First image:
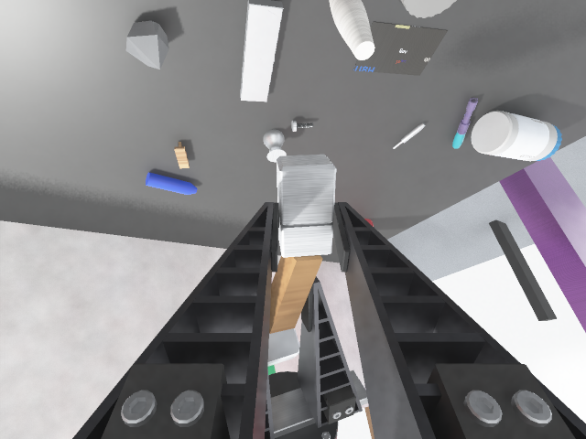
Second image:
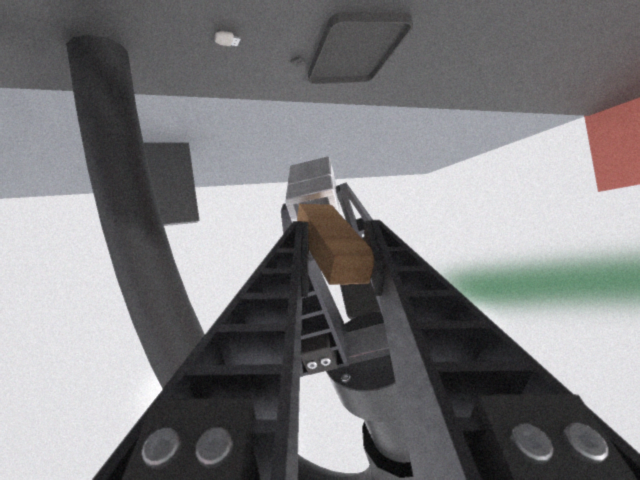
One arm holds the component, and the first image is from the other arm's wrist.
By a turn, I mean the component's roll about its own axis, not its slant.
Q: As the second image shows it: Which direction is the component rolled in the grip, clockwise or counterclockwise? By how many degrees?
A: Clockwise, 10.3°
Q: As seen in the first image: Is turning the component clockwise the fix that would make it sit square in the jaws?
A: Yes
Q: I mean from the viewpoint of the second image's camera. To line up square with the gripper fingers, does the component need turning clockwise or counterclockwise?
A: Counterclockwise
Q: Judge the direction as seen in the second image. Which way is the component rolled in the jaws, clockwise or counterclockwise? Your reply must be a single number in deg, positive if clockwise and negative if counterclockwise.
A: 10.3
